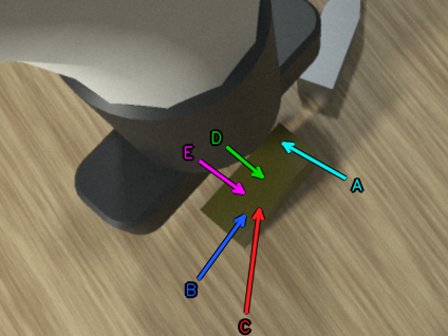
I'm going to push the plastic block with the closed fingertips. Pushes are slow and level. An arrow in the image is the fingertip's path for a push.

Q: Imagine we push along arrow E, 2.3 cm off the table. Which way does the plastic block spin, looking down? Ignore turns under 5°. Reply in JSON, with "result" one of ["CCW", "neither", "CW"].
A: {"result": "CCW"}
